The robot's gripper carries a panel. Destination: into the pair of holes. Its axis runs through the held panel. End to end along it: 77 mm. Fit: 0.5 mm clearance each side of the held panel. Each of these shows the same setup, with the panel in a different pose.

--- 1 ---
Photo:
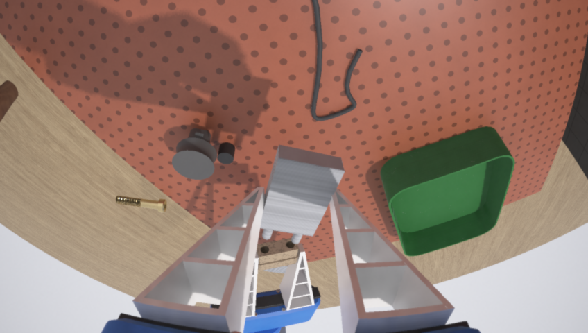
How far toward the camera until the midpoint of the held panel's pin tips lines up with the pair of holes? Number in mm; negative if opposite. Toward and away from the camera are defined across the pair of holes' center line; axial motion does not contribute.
-5.3
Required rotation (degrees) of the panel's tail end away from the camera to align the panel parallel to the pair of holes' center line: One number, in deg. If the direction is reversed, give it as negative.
-13
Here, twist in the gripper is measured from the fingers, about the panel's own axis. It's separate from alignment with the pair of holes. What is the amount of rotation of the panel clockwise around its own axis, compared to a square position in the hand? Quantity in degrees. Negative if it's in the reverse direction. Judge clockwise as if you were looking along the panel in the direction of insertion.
-3
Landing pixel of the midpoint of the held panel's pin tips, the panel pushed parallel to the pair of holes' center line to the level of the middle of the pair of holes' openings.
[278, 252]

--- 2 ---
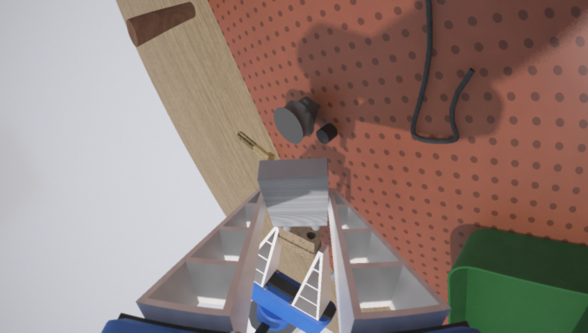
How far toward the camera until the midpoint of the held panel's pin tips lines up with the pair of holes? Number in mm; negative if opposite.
-3.1
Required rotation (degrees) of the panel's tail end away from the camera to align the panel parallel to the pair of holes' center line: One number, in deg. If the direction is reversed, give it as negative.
5
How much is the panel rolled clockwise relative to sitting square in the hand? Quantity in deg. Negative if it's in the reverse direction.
0
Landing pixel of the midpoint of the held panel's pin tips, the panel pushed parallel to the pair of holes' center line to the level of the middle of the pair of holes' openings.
[301, 232]

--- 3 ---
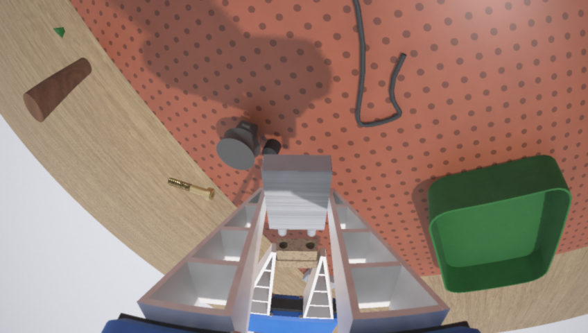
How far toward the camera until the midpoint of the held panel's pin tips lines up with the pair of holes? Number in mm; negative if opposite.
0.0
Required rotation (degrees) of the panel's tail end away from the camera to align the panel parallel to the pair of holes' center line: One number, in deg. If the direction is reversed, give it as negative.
0
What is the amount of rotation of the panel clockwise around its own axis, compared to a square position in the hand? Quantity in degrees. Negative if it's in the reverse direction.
0
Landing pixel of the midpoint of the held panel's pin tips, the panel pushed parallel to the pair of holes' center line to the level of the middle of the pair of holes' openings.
[296, 244]

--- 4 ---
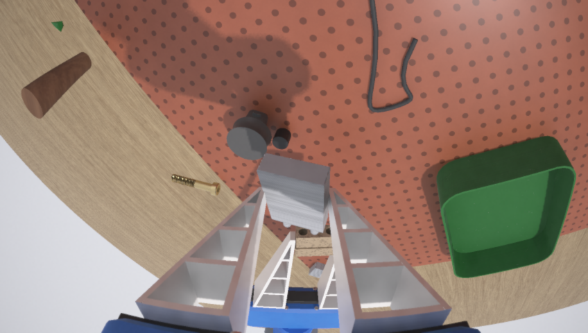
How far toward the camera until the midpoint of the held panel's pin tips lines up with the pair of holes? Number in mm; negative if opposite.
-3.4
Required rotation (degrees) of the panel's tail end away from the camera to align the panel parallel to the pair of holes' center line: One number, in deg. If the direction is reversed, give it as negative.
7
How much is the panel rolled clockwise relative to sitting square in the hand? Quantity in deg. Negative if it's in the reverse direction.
17
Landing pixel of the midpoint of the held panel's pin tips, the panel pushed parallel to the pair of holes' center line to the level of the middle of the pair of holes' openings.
[300, 233]

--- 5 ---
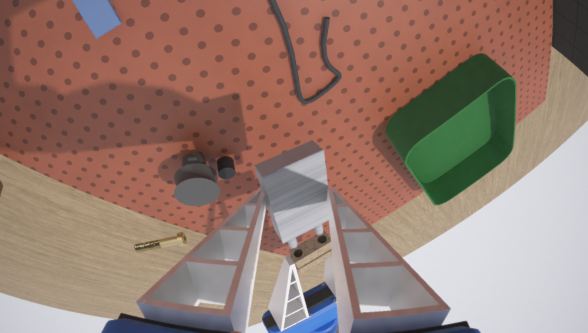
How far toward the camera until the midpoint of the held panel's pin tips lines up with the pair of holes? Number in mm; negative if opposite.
1.1
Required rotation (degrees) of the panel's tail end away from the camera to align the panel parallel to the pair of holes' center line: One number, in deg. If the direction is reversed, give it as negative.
-14
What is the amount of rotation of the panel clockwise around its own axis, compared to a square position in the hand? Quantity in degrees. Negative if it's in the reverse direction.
-29
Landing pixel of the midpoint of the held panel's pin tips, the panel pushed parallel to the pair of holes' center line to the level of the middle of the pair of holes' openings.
[307, 245]

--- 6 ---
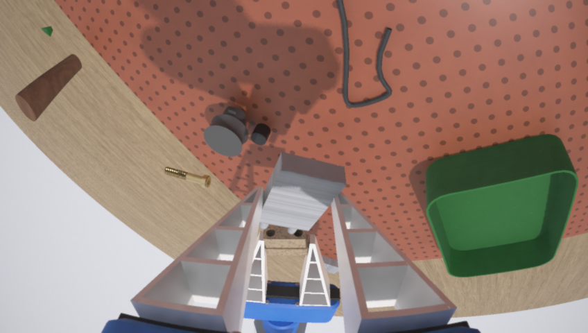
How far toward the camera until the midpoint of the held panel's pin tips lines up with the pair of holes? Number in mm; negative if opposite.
-0.4
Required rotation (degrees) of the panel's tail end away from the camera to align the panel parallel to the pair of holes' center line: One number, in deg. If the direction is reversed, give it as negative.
5
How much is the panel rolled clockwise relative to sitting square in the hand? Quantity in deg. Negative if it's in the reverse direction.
0
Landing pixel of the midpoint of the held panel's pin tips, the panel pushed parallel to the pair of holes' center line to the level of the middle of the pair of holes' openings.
[278, 234]
